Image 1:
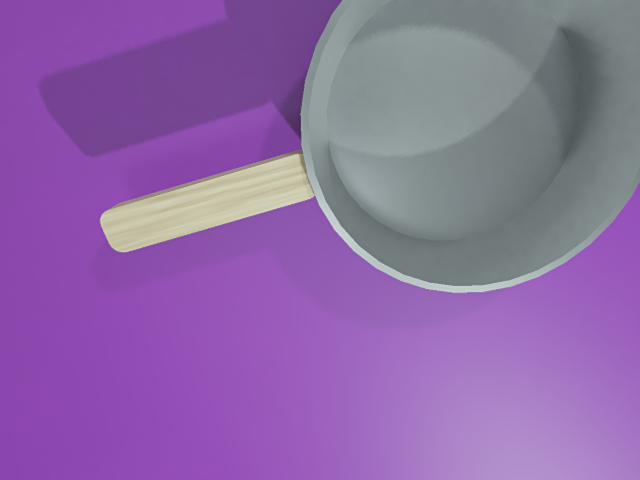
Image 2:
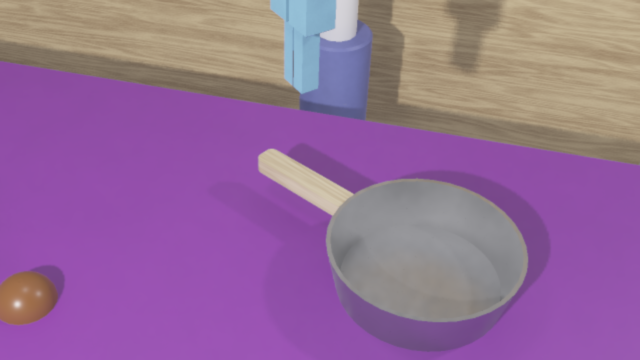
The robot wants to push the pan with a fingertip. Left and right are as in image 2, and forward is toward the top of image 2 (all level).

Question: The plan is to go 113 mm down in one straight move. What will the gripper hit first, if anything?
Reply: Nothing
